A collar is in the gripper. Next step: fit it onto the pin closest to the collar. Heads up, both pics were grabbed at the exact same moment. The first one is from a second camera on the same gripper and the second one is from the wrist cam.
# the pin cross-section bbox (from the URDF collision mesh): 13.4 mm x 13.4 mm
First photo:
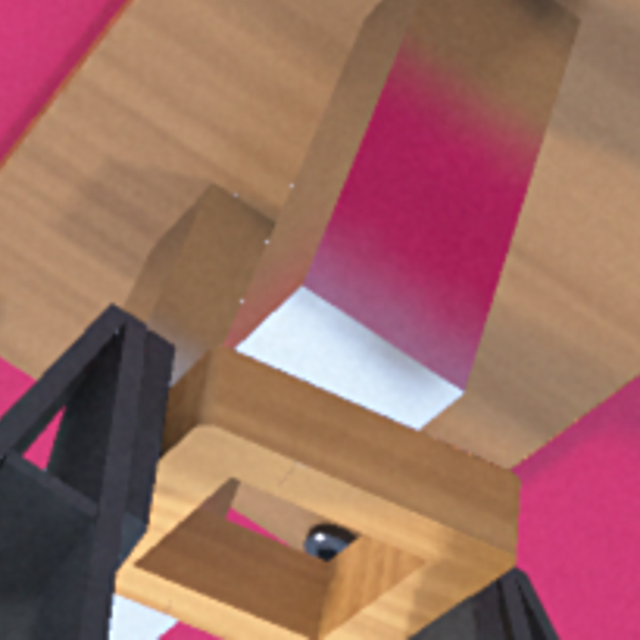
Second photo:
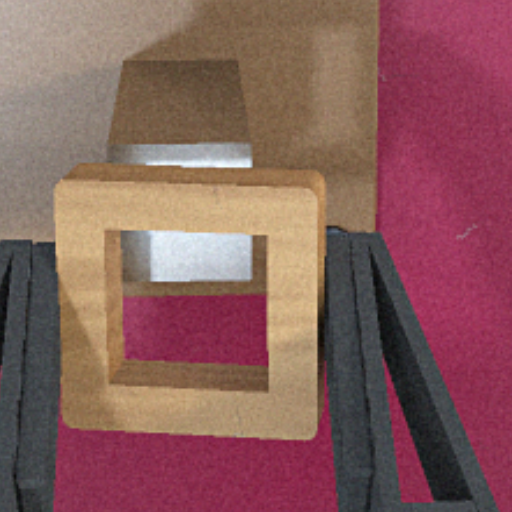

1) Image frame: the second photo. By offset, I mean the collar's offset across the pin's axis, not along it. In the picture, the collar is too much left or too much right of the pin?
Too much right
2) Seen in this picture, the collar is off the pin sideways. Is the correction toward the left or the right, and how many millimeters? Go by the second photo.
Toward the left, 1.7 mm
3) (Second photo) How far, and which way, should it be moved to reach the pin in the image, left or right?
1.7 mm left
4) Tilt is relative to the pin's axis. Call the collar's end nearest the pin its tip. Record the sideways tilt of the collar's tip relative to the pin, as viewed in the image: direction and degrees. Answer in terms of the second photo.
Right, 11°
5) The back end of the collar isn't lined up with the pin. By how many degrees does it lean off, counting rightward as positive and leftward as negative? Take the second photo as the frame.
-11°
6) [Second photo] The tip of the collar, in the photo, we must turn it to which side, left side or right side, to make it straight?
left
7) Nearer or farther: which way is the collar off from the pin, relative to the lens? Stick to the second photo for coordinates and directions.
Farther
